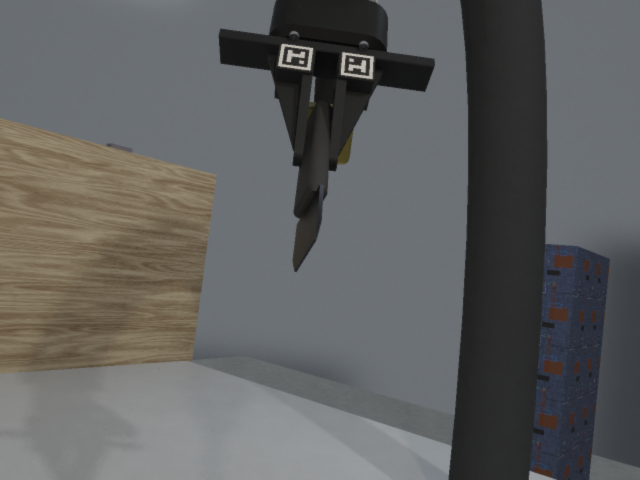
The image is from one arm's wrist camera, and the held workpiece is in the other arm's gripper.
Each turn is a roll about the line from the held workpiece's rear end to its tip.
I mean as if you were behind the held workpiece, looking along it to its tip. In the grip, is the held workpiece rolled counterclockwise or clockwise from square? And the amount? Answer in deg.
18 degrees counterclockwise
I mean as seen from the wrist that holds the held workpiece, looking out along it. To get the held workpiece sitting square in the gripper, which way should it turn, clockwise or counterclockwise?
Clockwise
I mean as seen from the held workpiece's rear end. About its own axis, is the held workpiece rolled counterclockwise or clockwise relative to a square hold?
Counterclockwise
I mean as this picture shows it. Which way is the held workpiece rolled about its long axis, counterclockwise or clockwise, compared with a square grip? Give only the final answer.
Clockwise
